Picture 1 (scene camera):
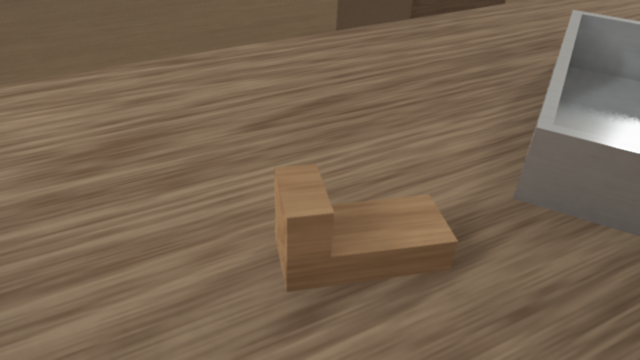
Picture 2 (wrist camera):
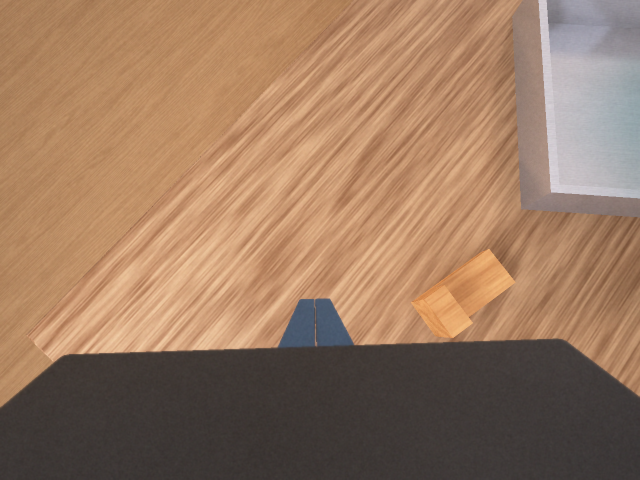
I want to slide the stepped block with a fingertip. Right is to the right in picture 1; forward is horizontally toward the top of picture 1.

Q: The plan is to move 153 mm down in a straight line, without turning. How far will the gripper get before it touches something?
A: All the way
